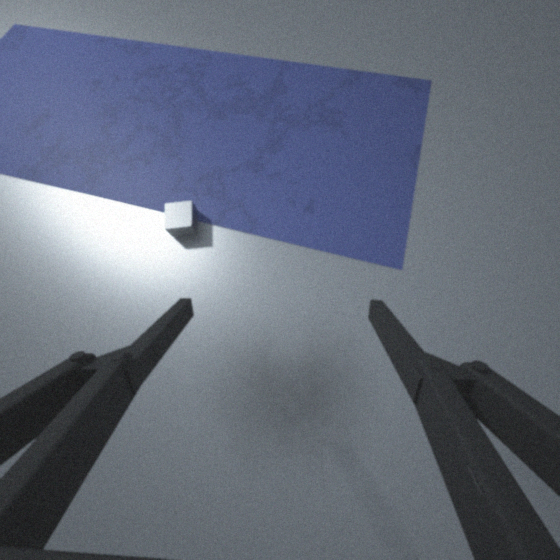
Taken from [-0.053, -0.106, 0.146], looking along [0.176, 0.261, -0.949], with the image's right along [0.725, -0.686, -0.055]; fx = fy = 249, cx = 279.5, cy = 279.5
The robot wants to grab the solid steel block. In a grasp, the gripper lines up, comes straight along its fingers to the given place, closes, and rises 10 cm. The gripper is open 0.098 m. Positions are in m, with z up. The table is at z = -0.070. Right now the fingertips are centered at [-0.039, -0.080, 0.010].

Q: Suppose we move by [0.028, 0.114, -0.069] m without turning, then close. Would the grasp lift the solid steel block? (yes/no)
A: no
